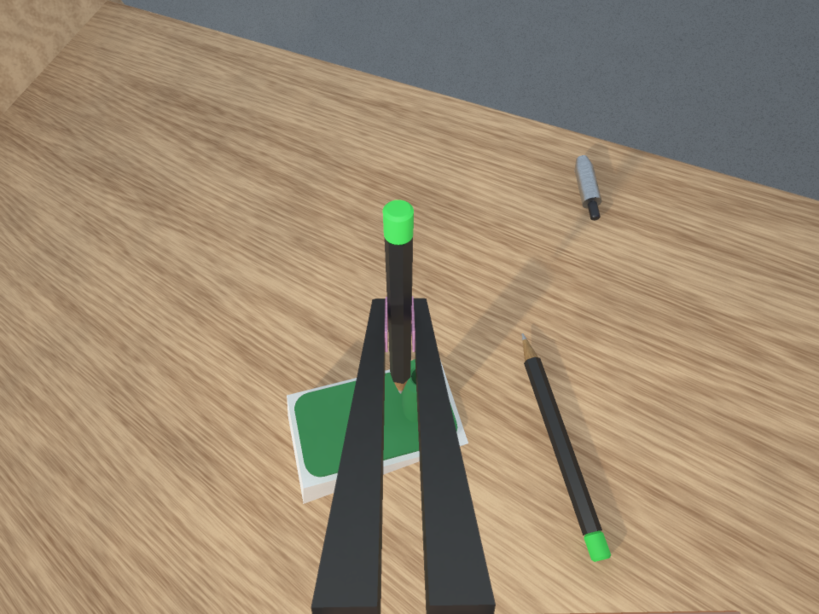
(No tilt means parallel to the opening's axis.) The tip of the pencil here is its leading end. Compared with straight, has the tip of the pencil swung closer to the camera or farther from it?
closer
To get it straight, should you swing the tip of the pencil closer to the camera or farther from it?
farther
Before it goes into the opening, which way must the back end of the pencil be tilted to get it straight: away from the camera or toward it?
The back end must be tilted 5.0° toward the camera.
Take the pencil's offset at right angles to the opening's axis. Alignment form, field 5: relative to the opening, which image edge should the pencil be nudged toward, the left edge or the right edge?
Right edge
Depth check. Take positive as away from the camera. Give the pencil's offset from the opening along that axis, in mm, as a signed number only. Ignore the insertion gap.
-11.7
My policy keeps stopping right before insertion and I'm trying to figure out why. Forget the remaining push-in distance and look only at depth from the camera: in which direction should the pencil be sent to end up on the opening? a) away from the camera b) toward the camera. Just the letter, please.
a
